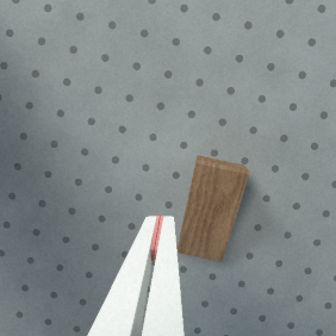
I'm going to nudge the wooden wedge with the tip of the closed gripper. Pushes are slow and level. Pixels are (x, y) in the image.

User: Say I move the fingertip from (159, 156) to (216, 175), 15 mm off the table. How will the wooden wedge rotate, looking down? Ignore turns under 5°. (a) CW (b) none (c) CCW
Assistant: a
